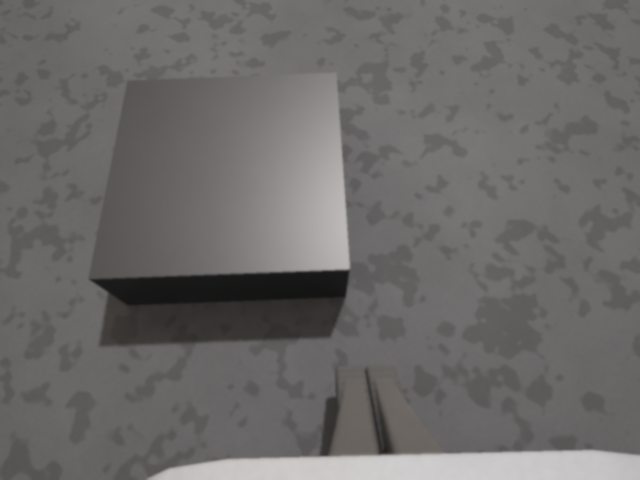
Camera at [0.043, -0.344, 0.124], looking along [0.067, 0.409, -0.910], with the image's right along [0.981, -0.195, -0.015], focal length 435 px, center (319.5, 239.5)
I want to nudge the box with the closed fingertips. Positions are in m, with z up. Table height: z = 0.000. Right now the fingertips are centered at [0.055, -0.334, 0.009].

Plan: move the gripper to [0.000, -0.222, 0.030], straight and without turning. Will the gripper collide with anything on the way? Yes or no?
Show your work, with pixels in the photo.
Path of the gripper's tip: [365, 383] to [108, 35]
Height above the table: 0.009 m to 0.030 m
After 0.027 m, a finger hits the box at [276, 280].
Answer: Yes

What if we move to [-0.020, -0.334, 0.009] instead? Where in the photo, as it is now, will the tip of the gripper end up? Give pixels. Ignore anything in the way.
[63, 446]

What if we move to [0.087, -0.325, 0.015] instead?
[482, 319]

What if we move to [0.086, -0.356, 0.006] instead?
[510, 452]
